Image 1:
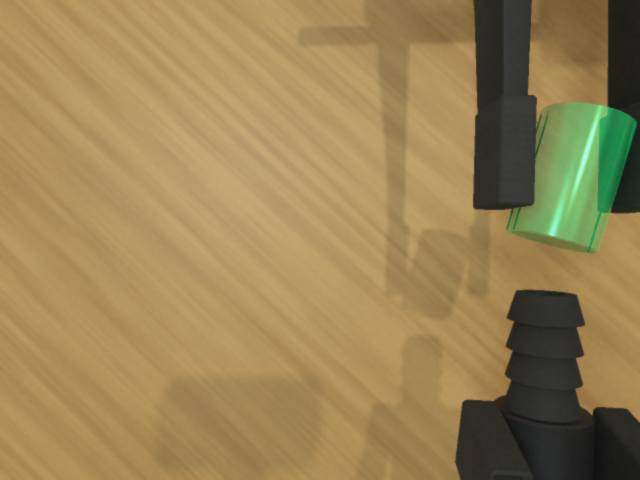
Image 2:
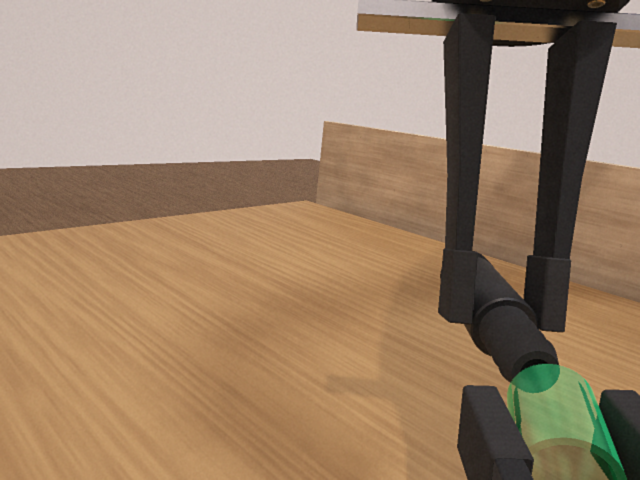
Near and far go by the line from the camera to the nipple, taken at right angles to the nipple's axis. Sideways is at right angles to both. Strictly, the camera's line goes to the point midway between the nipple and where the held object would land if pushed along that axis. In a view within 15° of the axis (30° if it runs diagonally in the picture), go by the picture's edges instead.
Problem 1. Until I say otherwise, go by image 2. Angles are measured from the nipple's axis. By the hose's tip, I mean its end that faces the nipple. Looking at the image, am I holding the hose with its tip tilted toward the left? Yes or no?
No

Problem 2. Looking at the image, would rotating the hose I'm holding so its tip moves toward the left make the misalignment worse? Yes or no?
No

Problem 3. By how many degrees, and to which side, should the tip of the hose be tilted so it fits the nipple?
12° to the left

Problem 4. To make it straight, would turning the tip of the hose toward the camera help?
Yes

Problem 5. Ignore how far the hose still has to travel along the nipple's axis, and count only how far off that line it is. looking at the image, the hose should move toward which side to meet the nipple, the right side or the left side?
the right side

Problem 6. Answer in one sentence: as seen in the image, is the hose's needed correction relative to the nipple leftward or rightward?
Its needed correction is rightward.

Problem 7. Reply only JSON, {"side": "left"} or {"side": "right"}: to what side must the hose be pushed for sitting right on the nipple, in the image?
{"side": "right"}
